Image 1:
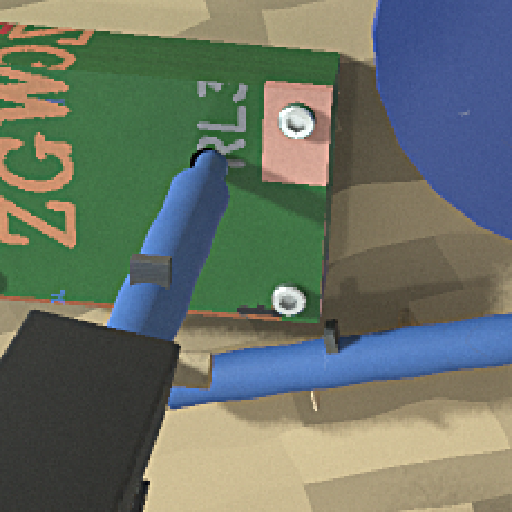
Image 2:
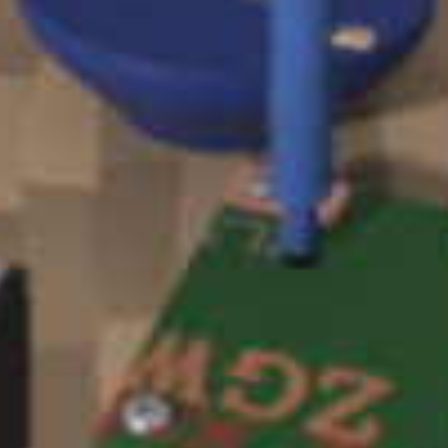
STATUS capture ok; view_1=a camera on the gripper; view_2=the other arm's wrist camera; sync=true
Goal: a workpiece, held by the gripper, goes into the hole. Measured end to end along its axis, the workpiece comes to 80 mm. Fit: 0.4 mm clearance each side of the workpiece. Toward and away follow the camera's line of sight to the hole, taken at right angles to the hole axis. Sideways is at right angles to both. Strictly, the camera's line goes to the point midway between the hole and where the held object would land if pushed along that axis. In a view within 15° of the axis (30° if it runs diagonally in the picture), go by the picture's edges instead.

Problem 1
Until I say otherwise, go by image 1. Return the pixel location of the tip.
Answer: (212, 164)
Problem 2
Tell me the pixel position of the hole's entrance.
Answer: (208, 164)
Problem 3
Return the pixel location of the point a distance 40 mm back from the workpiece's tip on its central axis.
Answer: (156, 295)
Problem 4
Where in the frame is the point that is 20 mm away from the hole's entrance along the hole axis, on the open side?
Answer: (185, 228)
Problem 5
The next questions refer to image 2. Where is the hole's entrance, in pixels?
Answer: (302, 256)
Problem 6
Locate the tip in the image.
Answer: (299, 245)
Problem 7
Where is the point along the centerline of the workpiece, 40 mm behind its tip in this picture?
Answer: (305, 11)
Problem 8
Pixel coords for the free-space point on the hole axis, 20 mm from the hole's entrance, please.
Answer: (311, 146)
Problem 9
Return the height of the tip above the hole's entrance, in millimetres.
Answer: 1 mm
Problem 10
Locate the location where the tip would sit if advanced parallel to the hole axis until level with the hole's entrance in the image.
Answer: (298, 251)
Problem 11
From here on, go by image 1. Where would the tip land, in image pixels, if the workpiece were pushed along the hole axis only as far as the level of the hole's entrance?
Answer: (213, 161)
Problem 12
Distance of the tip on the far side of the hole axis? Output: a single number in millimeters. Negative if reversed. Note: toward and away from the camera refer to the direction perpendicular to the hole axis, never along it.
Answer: -1
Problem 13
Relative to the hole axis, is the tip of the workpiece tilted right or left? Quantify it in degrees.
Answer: right, 2°
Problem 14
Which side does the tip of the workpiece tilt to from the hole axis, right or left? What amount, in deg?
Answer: right, 2°
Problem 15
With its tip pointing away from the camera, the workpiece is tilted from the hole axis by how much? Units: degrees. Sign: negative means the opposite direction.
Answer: 2
